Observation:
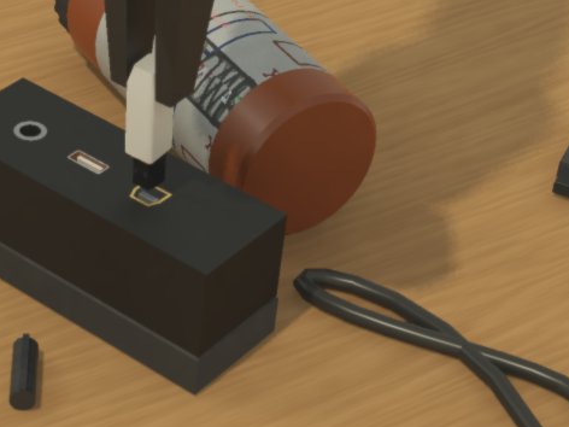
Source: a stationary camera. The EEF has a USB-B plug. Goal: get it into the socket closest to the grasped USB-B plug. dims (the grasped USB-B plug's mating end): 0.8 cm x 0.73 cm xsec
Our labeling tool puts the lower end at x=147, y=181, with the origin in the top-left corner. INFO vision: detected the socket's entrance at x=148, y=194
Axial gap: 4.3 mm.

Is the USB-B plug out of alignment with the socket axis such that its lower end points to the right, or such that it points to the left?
right
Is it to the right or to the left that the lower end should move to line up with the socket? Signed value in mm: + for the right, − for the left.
1
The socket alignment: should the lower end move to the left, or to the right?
right
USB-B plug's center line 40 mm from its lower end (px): x=151, y=73
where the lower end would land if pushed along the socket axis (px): x=146, y=192
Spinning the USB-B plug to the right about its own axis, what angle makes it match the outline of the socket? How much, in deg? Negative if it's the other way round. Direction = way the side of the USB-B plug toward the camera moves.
-3
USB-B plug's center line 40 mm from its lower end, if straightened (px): x=155, y=71
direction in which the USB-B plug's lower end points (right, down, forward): [-0.01, 0.79, 0.62]
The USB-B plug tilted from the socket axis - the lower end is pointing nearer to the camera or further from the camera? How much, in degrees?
further, 2 degrees
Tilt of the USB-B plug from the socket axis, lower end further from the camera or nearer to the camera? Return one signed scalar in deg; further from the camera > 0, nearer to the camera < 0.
2
